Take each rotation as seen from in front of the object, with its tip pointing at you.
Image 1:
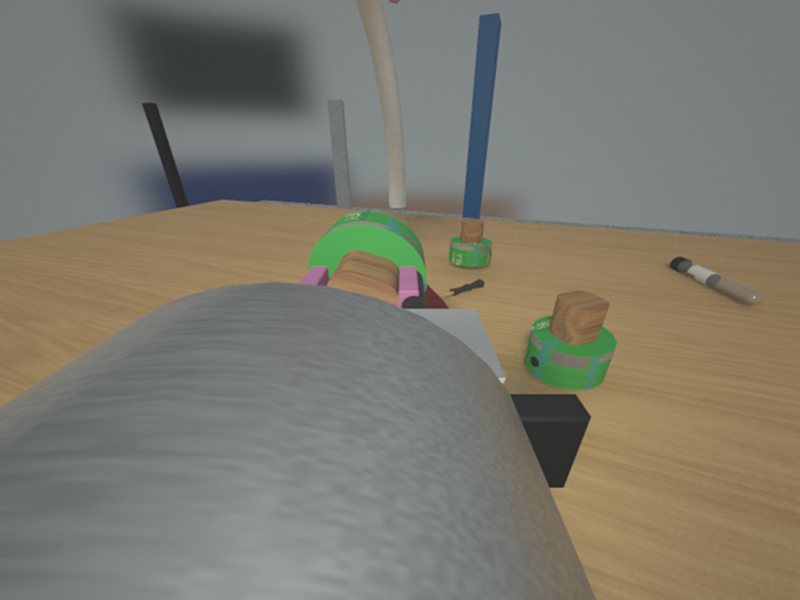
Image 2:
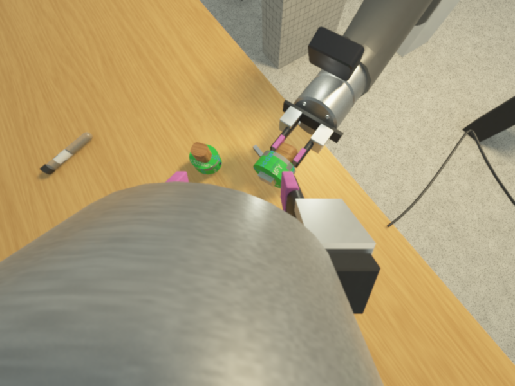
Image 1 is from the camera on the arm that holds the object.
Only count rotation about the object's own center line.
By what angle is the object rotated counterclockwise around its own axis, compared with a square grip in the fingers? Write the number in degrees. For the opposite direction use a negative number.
19
